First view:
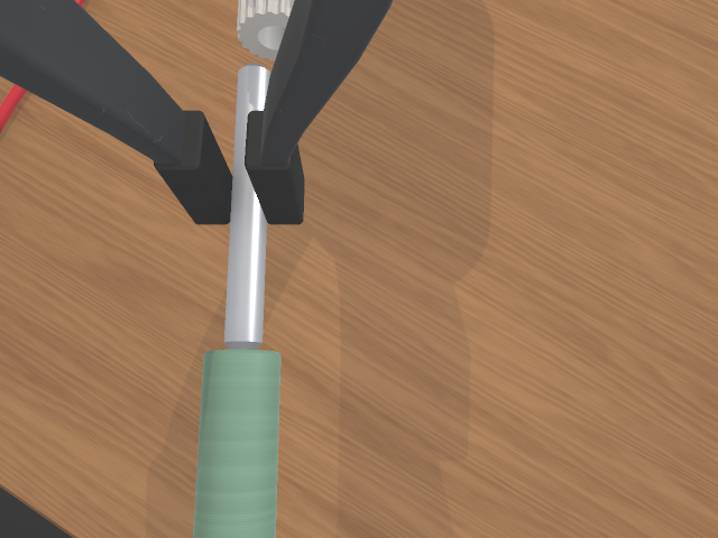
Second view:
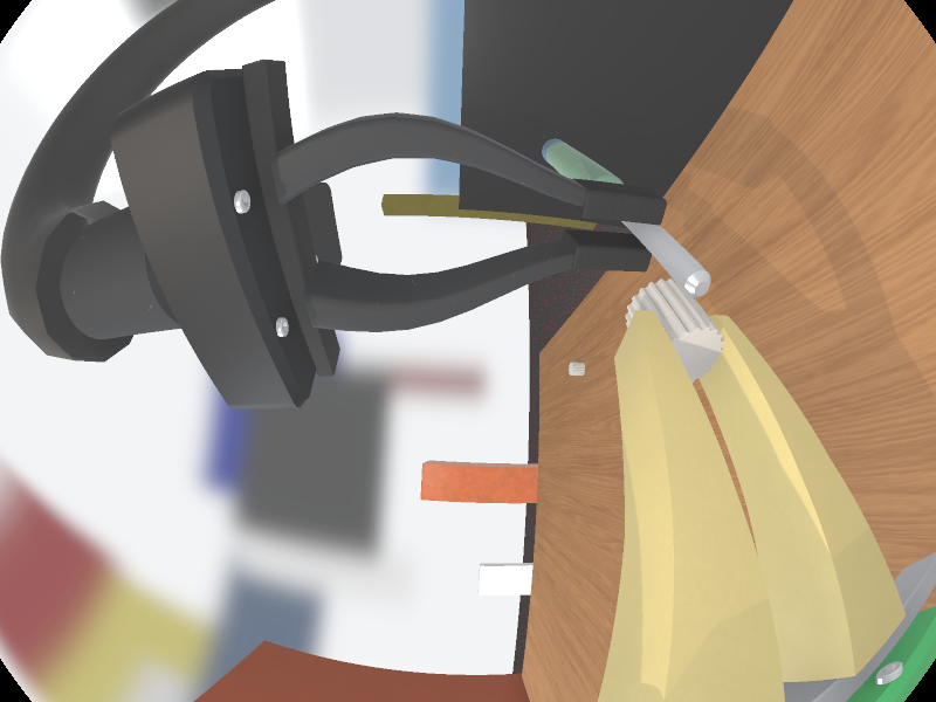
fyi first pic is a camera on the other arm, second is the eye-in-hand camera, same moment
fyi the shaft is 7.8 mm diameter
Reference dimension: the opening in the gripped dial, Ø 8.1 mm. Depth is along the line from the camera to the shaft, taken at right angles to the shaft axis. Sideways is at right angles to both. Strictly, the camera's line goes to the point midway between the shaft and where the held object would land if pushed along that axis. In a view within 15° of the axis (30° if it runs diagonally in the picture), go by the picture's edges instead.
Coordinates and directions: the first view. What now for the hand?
Move the gripped dial 4 mm to the left and 12 mm further from the camera. Then guide it straight on.
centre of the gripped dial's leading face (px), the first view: [276, 38]
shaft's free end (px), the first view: [255, 68]
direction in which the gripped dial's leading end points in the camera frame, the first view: [0.00, 0.98, -0.21]
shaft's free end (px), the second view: [701, 289]
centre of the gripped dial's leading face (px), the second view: [657, 309]
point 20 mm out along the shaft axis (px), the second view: [747, 347]
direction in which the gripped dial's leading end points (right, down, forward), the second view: [-0.01, -0.68, 0.73]
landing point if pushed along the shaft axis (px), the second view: [657, 308]
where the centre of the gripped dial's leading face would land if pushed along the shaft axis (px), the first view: [276, 39]
